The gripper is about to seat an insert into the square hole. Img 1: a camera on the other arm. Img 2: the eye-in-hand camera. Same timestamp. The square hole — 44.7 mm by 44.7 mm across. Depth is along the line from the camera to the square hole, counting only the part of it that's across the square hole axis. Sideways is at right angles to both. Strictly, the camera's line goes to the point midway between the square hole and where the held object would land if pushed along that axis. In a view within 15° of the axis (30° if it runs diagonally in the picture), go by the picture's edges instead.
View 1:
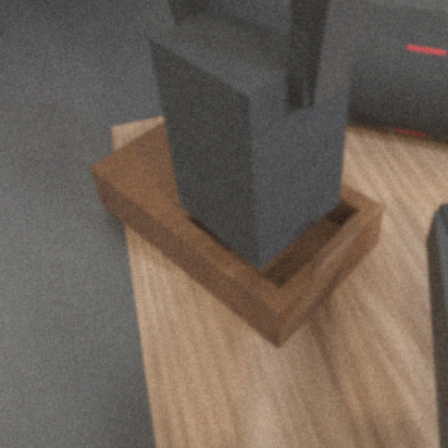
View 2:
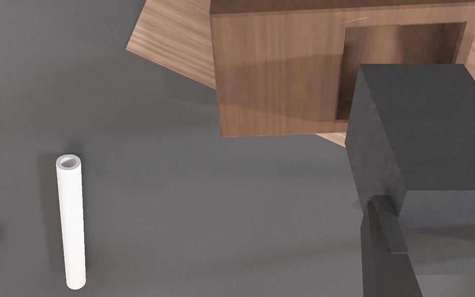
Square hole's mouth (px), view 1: [273, 213]
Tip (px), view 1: [259, 204]
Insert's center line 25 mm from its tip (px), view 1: [257, 151]
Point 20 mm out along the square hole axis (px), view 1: [272, 174]
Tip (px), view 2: [399, 106]
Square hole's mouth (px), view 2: [395, 76]
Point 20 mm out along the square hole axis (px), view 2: [408, 104]
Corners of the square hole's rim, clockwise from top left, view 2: [346, 29], [464, 23], [437, 117], [336, 121]
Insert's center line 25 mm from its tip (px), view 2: [417, 145]
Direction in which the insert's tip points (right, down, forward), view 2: [0.00, -0.65, 0.76]
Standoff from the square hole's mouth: 11.0 mm
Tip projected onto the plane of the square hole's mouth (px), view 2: [393, 90]
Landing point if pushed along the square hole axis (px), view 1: [261, 225]
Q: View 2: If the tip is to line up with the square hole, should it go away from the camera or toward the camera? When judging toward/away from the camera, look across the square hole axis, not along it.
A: Toward
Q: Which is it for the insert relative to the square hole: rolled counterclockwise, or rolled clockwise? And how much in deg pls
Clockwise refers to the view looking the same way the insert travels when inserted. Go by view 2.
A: Clockwise, 3°
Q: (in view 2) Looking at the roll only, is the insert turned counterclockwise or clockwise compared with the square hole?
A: Clockwise
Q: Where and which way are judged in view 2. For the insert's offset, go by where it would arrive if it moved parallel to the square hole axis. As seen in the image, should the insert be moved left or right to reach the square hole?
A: Right
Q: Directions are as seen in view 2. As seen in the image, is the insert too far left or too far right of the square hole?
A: Too far left
